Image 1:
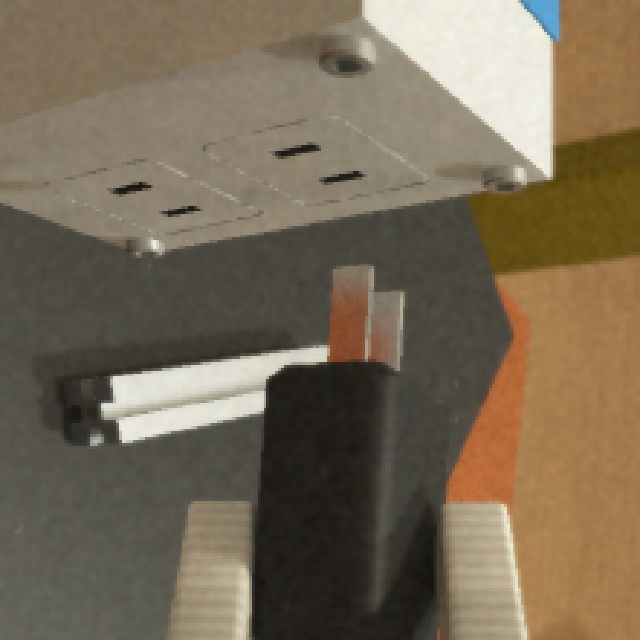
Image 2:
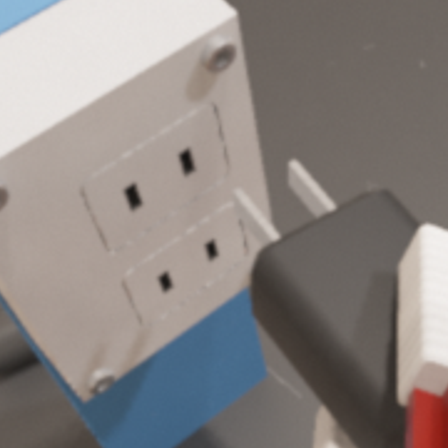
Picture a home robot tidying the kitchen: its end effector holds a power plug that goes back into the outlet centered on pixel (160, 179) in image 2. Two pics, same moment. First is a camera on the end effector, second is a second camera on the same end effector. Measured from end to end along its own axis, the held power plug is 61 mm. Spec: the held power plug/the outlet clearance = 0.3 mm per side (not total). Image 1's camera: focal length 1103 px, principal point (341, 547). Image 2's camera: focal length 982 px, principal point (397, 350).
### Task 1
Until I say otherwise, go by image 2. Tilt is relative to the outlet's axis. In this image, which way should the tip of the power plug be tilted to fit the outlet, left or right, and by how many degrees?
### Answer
Left, 4.2 degrees

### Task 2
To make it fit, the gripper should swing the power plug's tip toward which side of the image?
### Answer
Left

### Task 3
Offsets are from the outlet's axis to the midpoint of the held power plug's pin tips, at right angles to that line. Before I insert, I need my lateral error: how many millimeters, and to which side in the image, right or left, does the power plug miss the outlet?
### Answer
13.8 mm, right

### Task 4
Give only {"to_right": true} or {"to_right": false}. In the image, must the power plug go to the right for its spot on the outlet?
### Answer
{"to_right": false}

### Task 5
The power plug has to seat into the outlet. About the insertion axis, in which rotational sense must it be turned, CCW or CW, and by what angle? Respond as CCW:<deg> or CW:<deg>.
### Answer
CCW:6.4

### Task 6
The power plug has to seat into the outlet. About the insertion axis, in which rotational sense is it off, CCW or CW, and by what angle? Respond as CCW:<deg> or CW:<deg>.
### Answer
CW:6.4

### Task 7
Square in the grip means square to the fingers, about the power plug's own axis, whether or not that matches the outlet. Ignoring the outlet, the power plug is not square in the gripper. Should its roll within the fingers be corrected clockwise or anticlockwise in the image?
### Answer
Clockwise

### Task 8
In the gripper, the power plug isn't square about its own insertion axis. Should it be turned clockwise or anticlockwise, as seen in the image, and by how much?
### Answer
clockwise, 24.7°

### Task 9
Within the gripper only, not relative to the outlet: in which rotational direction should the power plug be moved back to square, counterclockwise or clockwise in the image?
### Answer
Clockwise
